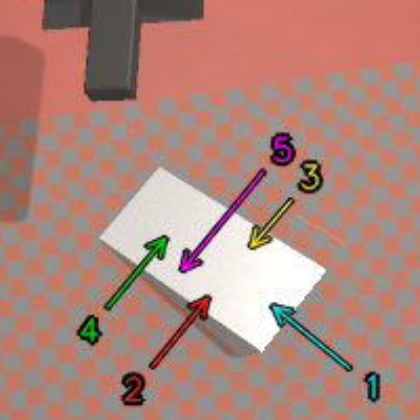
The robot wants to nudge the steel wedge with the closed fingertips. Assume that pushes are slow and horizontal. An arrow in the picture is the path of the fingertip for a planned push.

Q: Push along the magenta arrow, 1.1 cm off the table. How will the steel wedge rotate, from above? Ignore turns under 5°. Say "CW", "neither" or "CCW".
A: CCW
